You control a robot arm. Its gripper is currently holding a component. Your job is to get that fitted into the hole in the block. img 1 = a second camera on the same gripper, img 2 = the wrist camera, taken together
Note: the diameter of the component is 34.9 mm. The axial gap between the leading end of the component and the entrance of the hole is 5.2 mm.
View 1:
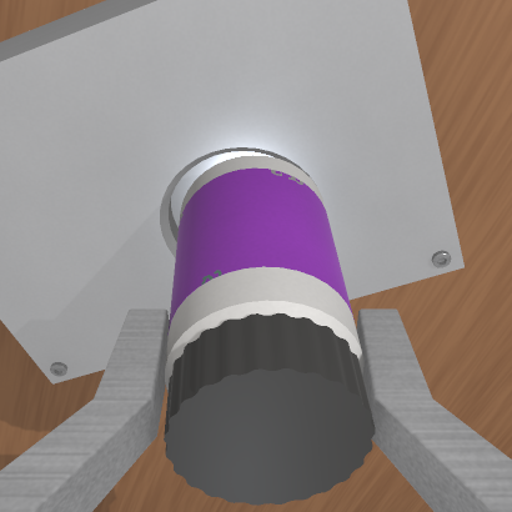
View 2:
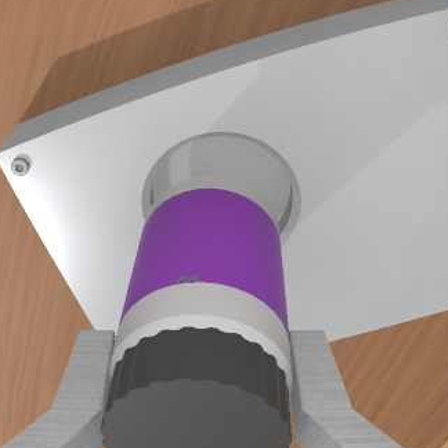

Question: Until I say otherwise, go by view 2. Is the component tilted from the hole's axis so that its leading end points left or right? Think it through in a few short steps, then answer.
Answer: Leading end at (211, 232)
50 mm back along its center line: (200, 373)
If it were straight, that would be at (208, 372)
The difference has a component of 7.6 px left
At about 5.2 px/mm, that's 7.6 / 5.2 = 1.5 mm
Its rear end leans asin(1.5 / 50) = 2° that way, so its leading end points right
=> Right
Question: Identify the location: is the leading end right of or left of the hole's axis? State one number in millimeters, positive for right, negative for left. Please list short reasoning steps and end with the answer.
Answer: Leading end at (211, 232), hole at (221, 206)
Gap along the axis ≈ 5.2 mm
Pushed straight in, it lands at (211, 222)
Its miss has a component of 9.6 px left
Scale that way ≈ 3.79 px/mm
Offset = 9.6 / 3.79 = 2.5 mm
=> -2.5
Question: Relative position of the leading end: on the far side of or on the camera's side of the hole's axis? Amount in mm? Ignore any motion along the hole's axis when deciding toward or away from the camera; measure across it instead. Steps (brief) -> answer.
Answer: View 2: leading end at (211, 232), hole at (221, 206)
View 1: leading end at (252, 216), hole at (242, 222)
Let g be the gap along the axis, d the offset away from view 2's camera, and s the offset to the right in view 2
s ≈ -2.5 mm
In view 2 it looks 6.9 mm out along the axis: 0.49 g + 0.87 d + 0.01 s = 6.9
In view 1 it looks -1.5 mm out along the axis: 0.55 g - 0.84 d + 0.02 s = -1.5
Solving: g = 5.1 mm, d = 5.1 mm
=> 5.1 mm to the far side
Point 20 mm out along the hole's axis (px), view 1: (242, 270)
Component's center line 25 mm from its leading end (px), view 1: (257, 279)
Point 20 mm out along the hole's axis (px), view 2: (221, 248)
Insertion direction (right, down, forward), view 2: [0.02, -0.60, 0.80]
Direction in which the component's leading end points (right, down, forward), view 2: [0.05, -0.60, 0.80]
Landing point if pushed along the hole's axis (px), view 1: (252, 205)
